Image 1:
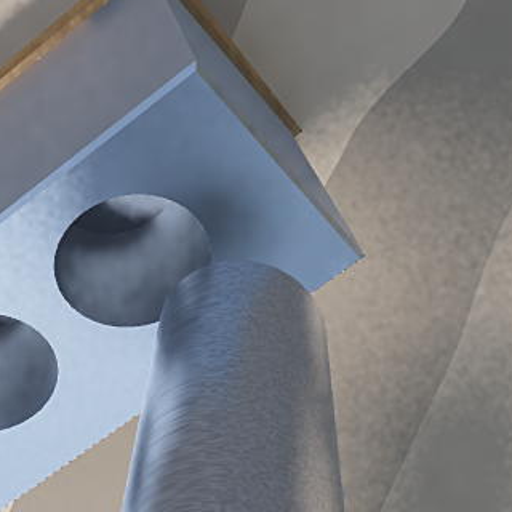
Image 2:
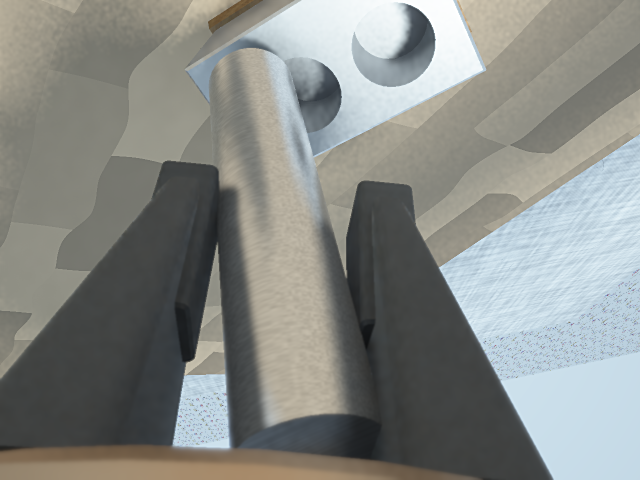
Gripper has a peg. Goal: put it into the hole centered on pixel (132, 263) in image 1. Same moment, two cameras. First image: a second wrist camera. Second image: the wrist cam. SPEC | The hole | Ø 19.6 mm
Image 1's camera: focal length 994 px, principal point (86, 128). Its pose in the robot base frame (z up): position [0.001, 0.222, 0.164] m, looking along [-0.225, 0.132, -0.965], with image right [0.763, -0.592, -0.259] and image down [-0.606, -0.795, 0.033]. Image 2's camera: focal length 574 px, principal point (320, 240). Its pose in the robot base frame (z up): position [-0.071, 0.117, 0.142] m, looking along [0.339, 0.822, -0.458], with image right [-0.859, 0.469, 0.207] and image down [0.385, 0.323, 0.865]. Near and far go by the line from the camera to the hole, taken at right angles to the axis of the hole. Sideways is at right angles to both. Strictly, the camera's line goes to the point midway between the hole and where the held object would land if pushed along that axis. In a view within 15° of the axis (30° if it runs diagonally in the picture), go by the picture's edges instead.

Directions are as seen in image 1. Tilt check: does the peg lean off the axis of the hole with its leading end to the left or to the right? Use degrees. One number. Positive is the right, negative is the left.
+12
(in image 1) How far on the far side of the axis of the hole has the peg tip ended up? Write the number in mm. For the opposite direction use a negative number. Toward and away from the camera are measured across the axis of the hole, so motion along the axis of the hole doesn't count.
+6.8
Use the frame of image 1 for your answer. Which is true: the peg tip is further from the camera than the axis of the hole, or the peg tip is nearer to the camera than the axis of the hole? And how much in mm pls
further, 6.8 mm
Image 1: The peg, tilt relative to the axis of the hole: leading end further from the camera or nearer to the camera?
further
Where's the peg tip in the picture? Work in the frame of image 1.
(241, 334)
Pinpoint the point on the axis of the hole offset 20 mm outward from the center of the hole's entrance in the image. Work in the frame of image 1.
(157, 370)
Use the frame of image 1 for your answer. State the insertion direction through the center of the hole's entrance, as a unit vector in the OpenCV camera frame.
[-0.09, -0.44, 0.89]
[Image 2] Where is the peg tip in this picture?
(251, 88)
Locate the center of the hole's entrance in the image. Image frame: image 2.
(302, 96)
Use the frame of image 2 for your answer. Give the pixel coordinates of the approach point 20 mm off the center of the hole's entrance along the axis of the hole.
(293, 129)
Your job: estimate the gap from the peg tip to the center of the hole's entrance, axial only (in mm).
10.2 mm
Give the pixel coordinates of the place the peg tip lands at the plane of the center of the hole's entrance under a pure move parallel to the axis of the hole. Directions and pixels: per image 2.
(258, 73)
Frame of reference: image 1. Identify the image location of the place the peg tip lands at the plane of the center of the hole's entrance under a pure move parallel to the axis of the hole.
(222, 283)
